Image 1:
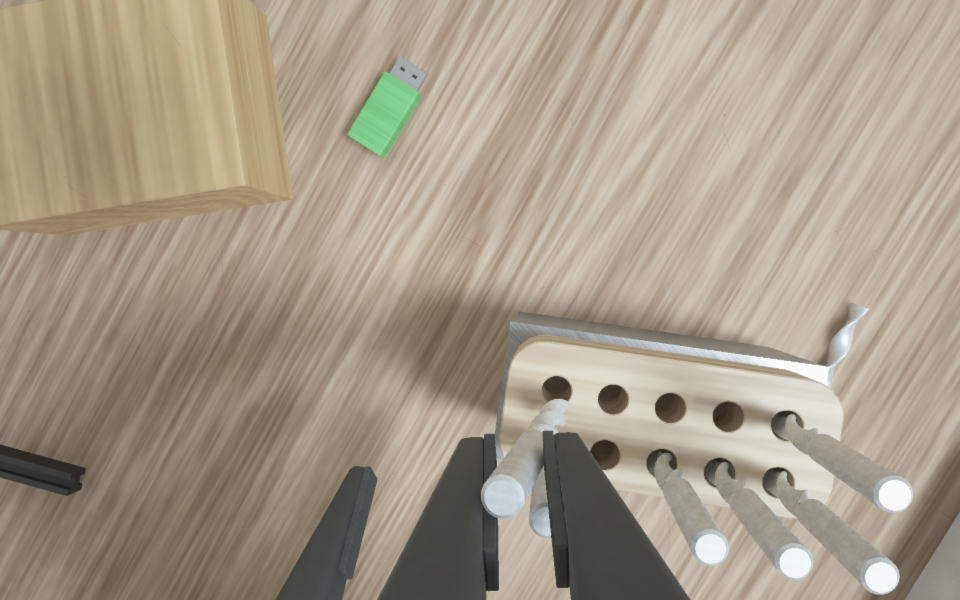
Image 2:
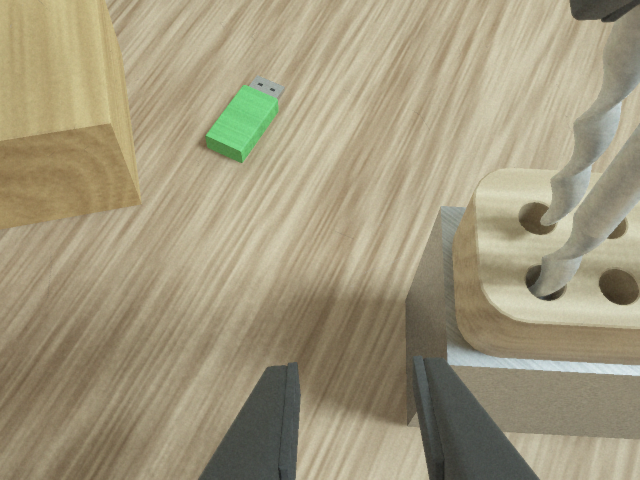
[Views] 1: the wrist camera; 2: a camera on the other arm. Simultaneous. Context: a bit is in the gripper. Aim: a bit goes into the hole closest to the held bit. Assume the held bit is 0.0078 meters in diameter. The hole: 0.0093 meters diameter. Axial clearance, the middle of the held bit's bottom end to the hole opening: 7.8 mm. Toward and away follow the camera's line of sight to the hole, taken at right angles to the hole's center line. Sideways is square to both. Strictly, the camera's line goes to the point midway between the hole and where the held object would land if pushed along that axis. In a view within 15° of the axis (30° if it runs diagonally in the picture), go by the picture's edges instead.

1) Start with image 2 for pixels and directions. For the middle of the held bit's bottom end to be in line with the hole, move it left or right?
left
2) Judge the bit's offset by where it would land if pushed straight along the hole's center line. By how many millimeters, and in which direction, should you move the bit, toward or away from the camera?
2.8 mm away from the camera
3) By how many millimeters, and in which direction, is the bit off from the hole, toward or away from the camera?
2.8 mm toward the camera
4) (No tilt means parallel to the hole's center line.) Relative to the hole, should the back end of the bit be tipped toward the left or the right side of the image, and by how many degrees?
Toward the right side, 5 degrees
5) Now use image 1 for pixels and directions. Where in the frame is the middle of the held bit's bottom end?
(557, 408)
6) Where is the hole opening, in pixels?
(556, 391)
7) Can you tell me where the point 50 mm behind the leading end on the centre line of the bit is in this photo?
(535, 444)
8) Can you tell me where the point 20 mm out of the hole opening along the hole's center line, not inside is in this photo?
(556, 402)
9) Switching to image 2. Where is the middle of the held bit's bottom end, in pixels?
(554, 215)
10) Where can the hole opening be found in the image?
(537, 217)
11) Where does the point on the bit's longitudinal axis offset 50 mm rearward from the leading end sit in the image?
(623, 65)
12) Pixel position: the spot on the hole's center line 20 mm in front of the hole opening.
(566, 171)
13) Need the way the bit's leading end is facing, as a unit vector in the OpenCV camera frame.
[0.08, 0.47, 0.88]
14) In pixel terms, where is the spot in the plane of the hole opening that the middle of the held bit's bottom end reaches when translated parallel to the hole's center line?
(543, 231)
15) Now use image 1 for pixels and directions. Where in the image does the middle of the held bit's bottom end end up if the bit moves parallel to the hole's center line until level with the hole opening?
(557, 404)
